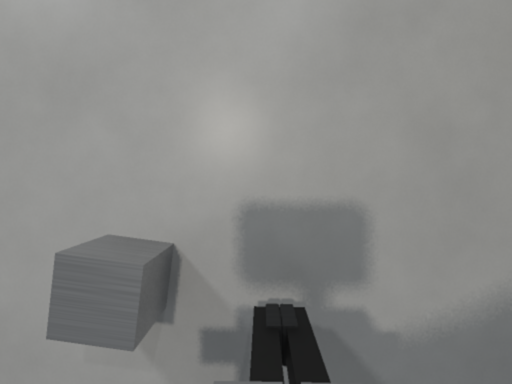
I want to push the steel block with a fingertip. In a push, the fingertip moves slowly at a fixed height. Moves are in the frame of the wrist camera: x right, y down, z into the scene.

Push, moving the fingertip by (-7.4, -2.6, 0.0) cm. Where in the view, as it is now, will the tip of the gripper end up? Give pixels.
(139, 271)

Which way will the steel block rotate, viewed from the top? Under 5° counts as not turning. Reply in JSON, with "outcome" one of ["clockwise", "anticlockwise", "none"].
{"outcome": "anticlockwise"}

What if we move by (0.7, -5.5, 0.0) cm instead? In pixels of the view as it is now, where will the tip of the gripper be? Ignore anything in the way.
(292, 217)
